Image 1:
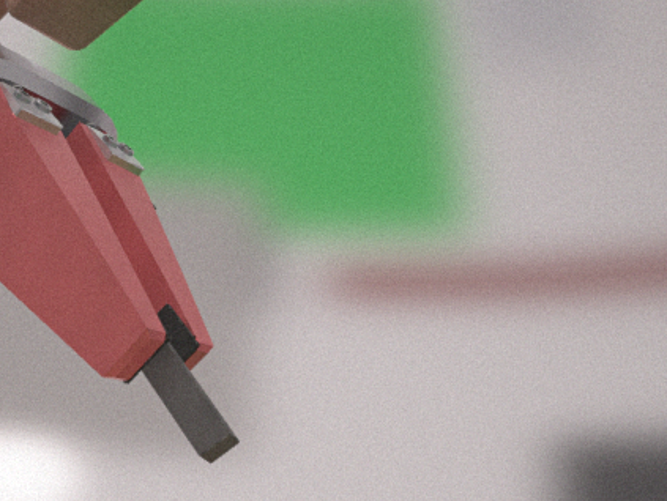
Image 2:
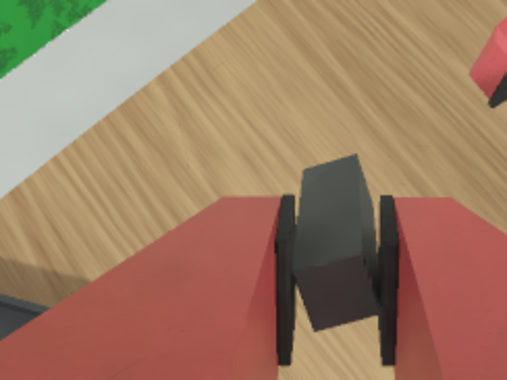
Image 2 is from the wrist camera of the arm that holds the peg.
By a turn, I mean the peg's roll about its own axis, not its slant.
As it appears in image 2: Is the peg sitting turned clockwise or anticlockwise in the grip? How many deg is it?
Anticlockwise, 18°
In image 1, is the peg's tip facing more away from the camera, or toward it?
Toward
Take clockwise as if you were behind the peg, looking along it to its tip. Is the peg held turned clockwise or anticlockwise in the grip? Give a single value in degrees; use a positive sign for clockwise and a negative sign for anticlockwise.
-18
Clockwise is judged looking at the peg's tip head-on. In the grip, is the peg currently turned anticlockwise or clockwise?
Clockwise
